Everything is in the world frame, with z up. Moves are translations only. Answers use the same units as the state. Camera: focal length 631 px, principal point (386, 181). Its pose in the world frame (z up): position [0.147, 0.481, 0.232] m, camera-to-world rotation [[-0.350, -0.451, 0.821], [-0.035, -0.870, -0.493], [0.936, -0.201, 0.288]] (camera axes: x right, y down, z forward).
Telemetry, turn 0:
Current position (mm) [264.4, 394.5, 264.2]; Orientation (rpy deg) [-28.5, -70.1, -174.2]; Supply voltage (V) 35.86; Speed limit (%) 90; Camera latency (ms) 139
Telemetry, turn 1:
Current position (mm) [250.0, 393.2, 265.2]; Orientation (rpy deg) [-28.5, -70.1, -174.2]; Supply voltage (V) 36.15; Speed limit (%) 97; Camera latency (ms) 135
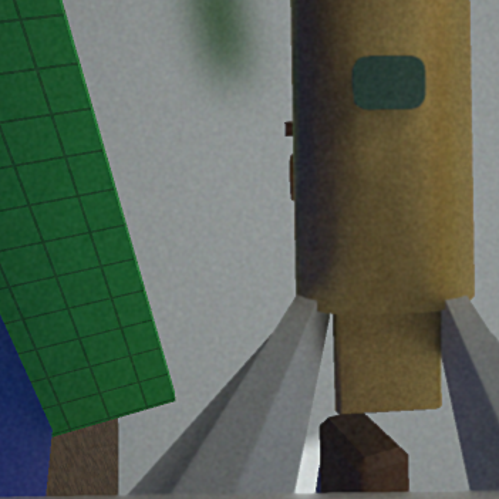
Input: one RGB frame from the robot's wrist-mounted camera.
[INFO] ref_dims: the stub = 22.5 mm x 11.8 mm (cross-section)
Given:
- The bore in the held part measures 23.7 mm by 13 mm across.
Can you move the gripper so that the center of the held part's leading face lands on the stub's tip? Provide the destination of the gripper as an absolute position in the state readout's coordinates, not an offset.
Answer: [247.5, 382.1, 259.1]
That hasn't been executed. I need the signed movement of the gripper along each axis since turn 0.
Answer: [-14.4, -1.3, 1.0]
